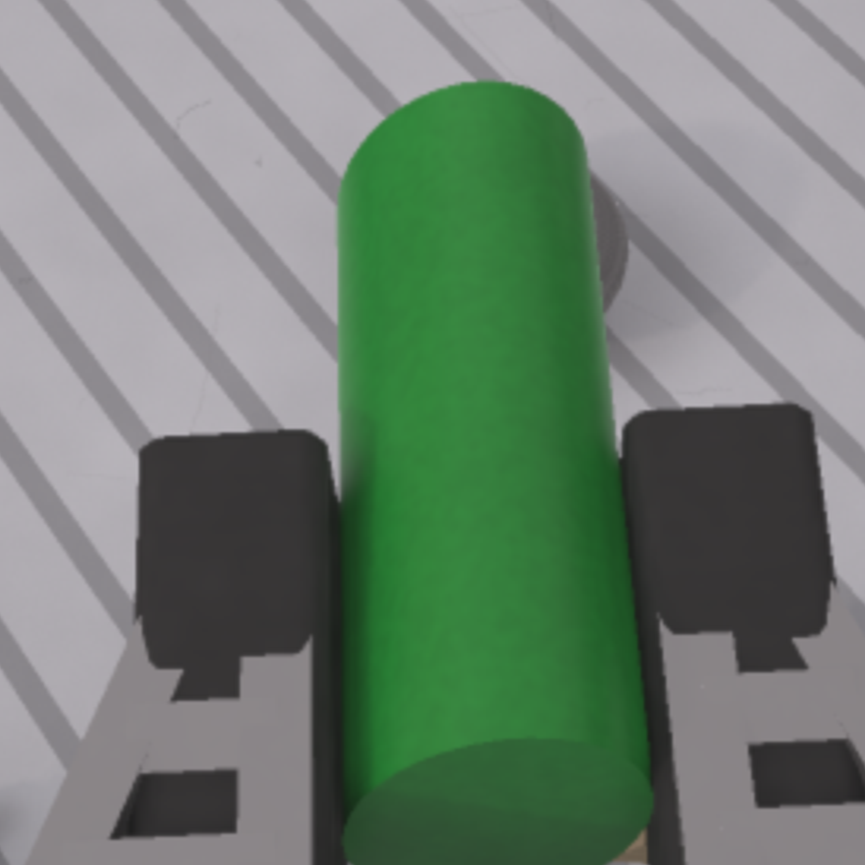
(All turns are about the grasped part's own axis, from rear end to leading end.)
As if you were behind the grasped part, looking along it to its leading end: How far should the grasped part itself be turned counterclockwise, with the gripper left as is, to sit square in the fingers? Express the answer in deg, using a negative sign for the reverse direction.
17
